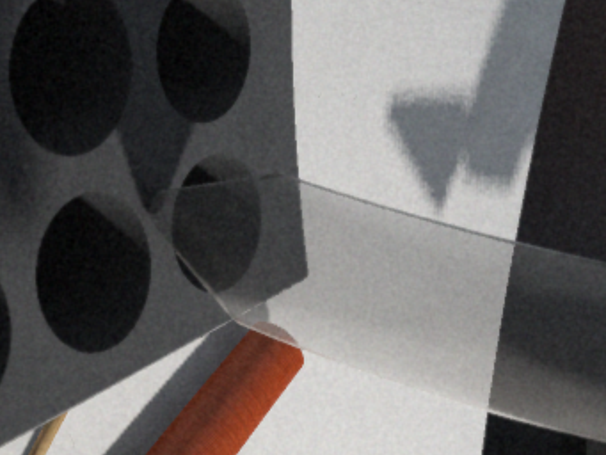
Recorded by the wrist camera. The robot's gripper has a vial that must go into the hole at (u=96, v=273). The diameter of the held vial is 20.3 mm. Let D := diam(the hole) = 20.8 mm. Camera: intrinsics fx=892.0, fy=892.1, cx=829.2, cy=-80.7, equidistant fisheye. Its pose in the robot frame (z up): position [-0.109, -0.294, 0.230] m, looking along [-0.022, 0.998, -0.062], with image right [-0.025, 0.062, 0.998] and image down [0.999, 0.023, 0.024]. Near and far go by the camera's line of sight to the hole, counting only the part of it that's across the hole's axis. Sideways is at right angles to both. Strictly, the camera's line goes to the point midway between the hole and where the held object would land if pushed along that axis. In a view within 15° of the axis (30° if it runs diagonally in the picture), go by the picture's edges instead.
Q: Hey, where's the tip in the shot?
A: (161, 208)
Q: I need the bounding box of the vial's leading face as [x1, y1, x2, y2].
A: [149, 190, 173, 226]
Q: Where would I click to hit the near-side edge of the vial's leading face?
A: (151, 204)
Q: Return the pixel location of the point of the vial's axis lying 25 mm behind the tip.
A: (310, 266)
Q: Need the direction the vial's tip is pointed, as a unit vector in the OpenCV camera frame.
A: [-0.99, -0.16, 0.02]
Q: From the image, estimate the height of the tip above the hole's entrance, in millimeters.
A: 1.7
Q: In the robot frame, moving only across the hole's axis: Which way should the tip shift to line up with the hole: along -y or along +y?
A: -y
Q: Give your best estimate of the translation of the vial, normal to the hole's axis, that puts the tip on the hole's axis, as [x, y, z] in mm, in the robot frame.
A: [5.9, -12.3, 0.0]
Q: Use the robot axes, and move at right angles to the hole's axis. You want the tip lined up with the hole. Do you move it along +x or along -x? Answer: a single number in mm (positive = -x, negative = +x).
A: -5.9
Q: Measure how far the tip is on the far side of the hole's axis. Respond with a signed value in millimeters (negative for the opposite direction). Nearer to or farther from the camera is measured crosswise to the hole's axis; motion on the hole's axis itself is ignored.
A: 8.2
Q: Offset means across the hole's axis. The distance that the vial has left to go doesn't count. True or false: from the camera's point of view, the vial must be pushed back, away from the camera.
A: False
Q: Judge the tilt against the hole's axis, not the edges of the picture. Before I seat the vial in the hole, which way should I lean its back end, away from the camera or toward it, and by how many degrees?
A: Toward the camera, by 6 degrees.
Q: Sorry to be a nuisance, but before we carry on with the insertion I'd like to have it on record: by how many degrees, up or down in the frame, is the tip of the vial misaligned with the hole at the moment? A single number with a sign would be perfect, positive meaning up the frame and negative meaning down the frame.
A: +5°
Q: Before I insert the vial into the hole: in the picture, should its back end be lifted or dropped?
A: Lifted
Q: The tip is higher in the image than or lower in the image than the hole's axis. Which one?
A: higher
